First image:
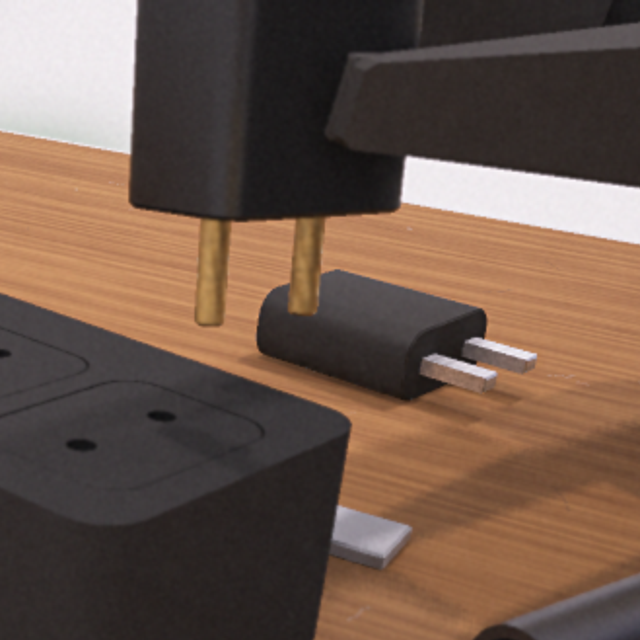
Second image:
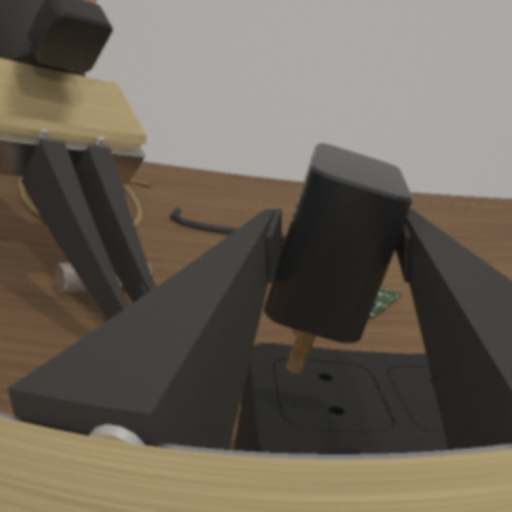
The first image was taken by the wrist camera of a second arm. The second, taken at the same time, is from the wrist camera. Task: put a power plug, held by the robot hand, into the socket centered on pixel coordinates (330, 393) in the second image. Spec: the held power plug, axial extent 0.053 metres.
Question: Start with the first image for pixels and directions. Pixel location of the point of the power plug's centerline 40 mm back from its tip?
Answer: (279, 25)
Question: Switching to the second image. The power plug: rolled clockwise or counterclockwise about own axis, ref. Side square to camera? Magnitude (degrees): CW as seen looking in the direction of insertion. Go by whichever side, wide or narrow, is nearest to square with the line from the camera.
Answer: Counterclockwise, 5 deg
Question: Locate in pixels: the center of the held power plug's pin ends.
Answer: (296, 351)
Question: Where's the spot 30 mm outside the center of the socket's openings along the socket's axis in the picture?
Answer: (350, 305)
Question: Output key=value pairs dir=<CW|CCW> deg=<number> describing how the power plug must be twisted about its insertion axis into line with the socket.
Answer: dir=CCW deg=10
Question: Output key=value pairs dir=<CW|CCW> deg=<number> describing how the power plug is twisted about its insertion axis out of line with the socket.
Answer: dir=CW deg=10
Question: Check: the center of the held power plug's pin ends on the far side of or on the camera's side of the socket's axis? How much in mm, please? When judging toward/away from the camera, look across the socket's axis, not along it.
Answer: Camera's side, 14.2 mm
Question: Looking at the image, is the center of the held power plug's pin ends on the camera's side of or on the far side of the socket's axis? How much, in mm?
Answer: Camera's side, 14.2 mm
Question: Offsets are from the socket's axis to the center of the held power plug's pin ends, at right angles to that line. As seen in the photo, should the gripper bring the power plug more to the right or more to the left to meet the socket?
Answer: It should bring it more to the right.
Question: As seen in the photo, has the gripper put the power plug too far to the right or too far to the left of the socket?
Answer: It has put it too far to the left.
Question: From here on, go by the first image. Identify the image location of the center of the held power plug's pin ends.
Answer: (256, 319)
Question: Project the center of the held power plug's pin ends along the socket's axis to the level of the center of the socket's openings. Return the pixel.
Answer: (240, 442)
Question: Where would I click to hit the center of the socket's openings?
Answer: (122, 430)
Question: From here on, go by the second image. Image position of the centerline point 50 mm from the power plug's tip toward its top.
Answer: (356, 180)
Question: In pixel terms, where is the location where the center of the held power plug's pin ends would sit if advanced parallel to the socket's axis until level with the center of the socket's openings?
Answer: (285, 409)
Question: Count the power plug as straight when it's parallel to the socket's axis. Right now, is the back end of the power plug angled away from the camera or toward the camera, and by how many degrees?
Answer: Toward the camera, 2 degrees
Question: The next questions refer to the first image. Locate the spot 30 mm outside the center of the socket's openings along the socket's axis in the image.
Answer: (139, 237)
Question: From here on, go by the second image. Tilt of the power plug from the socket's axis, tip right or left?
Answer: Left
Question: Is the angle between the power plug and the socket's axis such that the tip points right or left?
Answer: Left
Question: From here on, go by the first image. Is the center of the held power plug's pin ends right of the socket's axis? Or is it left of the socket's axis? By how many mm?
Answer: Right, 18.3 mm
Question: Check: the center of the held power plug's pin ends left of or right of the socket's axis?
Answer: Right
